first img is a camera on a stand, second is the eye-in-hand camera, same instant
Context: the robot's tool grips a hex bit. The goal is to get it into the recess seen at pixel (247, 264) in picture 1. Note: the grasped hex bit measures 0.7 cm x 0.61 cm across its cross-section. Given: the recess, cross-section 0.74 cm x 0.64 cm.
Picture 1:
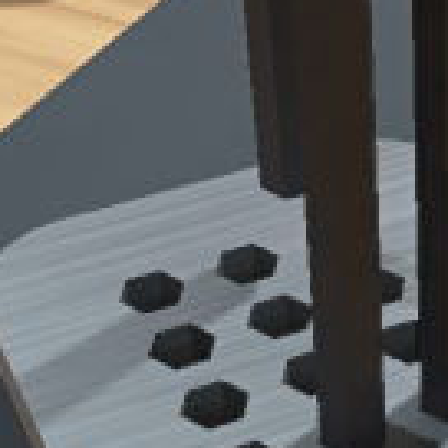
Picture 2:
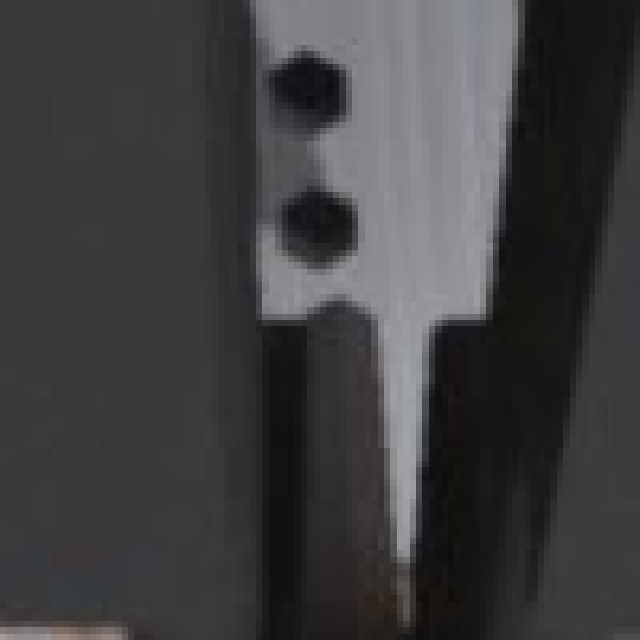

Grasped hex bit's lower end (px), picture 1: (291, 183)
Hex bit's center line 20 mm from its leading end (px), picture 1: (279, 23)
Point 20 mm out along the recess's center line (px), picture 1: (234, 112)
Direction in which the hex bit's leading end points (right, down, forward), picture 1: [-0.01, 0.83, 0.56]
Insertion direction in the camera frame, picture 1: [-0.02, 0.81, 0.58]
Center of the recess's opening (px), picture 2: (317, 228)
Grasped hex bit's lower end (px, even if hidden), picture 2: (337, 335)
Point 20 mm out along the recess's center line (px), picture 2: (314, 311)
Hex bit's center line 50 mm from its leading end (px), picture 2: (352, 592)
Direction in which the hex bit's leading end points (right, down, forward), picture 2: [-0.01, -0.50, 0.87]
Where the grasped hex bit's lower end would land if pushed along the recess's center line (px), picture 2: (338, 301)
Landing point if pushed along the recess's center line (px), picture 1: (295, 242)
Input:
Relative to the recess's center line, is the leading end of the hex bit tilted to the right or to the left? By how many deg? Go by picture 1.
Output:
Right, 0.5°
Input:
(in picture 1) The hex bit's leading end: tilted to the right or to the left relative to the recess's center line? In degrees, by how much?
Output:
Right, 0.5°
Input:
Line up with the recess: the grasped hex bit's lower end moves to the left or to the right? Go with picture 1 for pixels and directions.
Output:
Left
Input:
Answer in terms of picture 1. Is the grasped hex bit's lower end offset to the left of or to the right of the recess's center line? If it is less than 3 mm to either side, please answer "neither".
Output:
Right
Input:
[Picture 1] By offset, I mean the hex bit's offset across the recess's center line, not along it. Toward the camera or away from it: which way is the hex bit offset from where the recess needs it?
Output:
Away
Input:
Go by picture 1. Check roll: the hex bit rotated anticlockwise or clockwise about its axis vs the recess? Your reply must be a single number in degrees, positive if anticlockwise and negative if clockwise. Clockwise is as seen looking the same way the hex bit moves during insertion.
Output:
-4.7
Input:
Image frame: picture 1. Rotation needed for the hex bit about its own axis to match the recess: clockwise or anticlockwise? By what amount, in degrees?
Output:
Anticlockwise, 4.7°
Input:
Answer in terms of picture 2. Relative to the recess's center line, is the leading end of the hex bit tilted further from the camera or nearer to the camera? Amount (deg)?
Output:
Further, 0.1°
